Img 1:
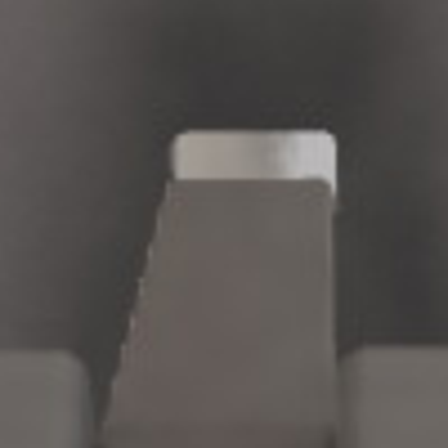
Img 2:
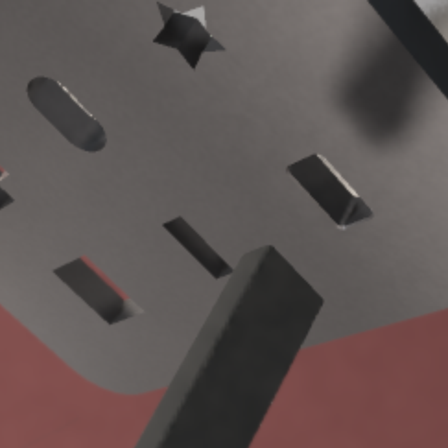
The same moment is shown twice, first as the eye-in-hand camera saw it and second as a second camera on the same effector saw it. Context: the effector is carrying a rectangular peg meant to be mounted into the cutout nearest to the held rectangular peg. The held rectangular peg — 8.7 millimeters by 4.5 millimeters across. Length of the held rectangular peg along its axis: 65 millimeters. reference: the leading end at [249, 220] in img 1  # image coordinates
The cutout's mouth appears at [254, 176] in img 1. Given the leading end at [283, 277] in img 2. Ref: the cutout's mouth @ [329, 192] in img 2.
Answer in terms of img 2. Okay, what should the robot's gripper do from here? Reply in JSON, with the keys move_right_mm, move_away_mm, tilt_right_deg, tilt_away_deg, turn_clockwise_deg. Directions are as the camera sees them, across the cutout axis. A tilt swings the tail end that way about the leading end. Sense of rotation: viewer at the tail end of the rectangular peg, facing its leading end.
{"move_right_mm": 0.0, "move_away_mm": 0.0, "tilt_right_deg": 0, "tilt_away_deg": 0, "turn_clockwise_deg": 0}
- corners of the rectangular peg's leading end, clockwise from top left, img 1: [165, 178], [331, 177], [332, 261], [167, 262]
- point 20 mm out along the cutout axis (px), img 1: [245, 254]
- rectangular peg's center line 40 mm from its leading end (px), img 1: [224, 433]
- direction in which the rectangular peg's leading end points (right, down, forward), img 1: [0.09, -0.22, 0.97]
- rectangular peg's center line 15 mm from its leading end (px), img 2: [221, 393]
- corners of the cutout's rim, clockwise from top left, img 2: [284, 169], [318, 153], [374, 216], [339, 229]
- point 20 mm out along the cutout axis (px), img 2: [251, 338]
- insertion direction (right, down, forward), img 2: [0.46, -0.80, 0.38]
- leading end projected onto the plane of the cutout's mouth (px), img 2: [329, 192]
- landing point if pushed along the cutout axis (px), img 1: [254, 175]
